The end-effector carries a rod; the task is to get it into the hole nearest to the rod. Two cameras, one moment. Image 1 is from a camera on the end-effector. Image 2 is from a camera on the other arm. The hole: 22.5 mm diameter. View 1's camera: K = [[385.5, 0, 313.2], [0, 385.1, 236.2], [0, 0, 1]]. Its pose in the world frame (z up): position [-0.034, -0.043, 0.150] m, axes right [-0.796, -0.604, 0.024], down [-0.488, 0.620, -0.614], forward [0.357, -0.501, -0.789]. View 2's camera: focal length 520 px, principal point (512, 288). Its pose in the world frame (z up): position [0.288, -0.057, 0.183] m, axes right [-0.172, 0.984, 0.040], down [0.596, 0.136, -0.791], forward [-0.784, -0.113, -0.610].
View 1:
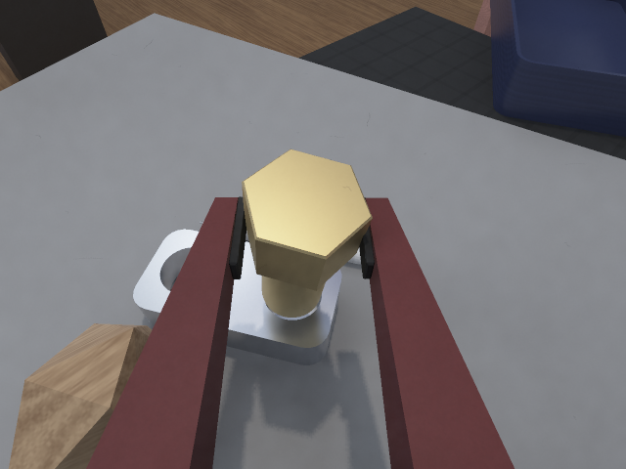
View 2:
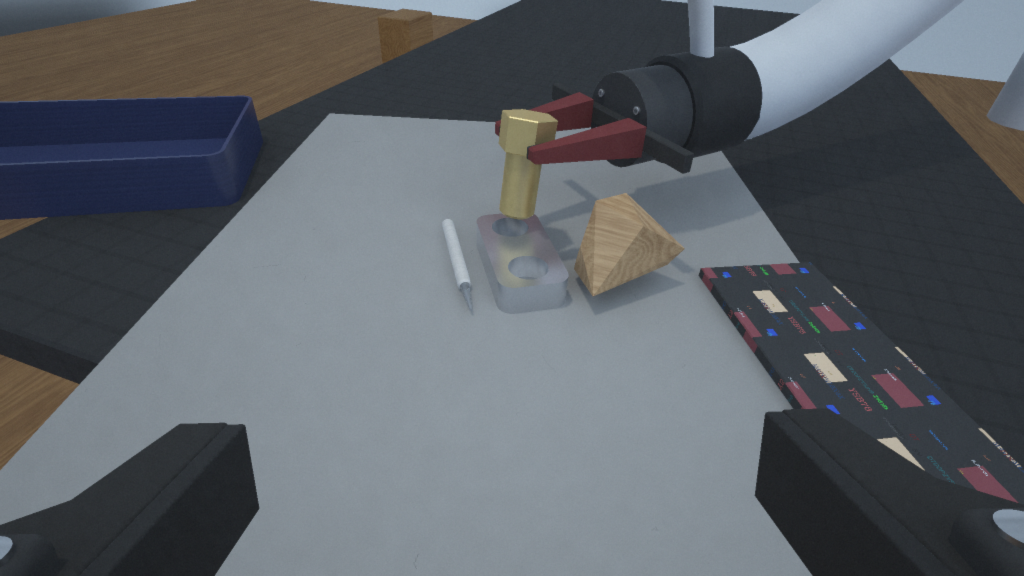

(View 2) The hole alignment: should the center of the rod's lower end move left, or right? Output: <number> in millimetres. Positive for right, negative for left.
-3.4
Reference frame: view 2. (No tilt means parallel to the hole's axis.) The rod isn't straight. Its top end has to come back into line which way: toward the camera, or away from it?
toward
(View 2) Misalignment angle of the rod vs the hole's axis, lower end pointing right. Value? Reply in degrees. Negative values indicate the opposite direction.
-5
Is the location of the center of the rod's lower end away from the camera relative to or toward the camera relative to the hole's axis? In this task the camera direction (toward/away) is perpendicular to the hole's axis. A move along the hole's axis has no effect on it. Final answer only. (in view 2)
Away
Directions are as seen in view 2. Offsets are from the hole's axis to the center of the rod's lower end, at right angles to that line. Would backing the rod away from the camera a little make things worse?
Yes
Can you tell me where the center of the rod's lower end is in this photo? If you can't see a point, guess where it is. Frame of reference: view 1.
(291, 290)
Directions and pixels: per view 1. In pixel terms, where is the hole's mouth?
(293, 293)
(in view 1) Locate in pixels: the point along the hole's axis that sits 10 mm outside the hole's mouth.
(292, 279)
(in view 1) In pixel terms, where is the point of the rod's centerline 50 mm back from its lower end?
(303, 217)
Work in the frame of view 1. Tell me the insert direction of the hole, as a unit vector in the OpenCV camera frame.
[-0.02, 0.61, 0.79]
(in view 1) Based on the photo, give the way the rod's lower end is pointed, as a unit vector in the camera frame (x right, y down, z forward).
[-0.11, 0.49, 0.86]
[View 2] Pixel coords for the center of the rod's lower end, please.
(516, 213)
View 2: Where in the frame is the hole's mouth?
(510, 226)
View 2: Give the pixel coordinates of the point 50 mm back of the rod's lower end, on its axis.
(527, 130)
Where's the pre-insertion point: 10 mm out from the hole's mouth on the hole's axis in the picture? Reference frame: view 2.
(510, 212)
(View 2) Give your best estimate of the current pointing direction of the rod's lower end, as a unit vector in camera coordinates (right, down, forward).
[-0.12, 0.87, 0.49]
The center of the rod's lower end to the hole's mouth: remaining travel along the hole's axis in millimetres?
8.5 mm
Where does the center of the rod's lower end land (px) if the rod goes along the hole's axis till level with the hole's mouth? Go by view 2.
(515, 225)
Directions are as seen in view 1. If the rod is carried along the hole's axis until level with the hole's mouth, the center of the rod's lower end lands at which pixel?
(291, 302)
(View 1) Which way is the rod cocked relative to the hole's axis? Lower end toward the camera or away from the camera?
Away
